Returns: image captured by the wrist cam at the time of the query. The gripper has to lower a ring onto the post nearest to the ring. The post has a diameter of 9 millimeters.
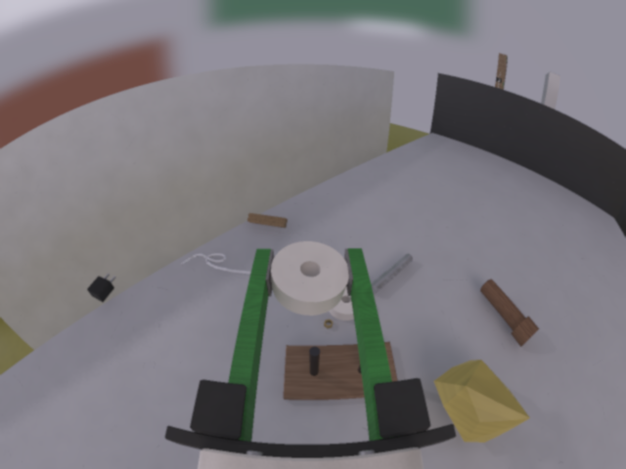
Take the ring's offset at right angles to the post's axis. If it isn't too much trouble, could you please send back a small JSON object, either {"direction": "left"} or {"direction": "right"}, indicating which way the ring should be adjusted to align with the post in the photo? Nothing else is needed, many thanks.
{"direction": "right"}
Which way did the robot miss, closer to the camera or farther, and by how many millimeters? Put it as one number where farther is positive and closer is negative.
+4.1 mm
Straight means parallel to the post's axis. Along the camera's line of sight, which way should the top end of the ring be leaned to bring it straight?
Away from the camera
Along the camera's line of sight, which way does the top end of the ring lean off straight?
Toward the camera
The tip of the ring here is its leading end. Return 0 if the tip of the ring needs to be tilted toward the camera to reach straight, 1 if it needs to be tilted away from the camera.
0
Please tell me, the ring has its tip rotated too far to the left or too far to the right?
Too far to the left.
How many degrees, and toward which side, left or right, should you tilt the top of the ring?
5 degrees, left
